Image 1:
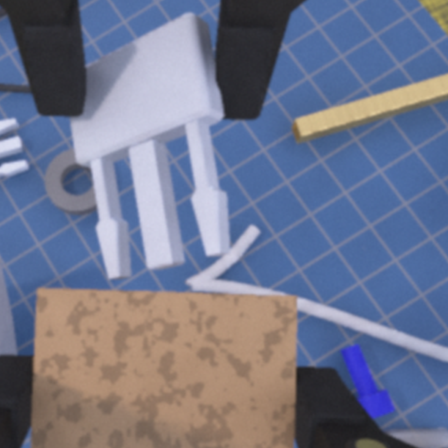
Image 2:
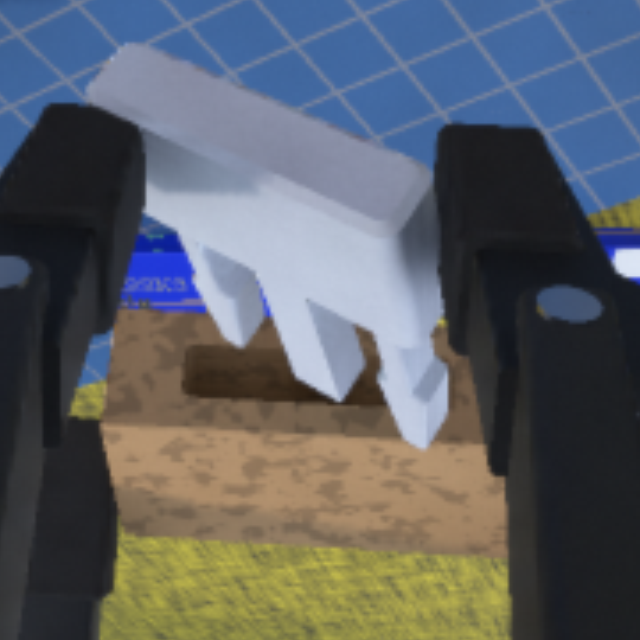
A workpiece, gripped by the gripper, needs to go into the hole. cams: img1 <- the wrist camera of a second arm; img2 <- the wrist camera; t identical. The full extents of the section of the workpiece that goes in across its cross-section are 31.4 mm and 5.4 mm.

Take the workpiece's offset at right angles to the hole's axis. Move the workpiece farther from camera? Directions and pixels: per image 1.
Yes

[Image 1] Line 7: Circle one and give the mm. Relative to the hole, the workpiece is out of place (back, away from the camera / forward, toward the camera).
Forward, toward the camera, 2.2 mm

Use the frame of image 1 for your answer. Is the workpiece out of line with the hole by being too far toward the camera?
Yes

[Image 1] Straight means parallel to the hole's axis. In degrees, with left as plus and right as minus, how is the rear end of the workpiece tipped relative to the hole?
+11°

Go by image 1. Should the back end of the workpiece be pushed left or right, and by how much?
Right, 11°

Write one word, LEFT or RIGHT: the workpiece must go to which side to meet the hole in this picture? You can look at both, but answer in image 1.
LEFT

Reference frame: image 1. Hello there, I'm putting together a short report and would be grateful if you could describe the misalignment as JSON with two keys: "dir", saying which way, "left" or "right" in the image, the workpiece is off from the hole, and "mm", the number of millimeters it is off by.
{"dir": "right", "mm": 1.4}
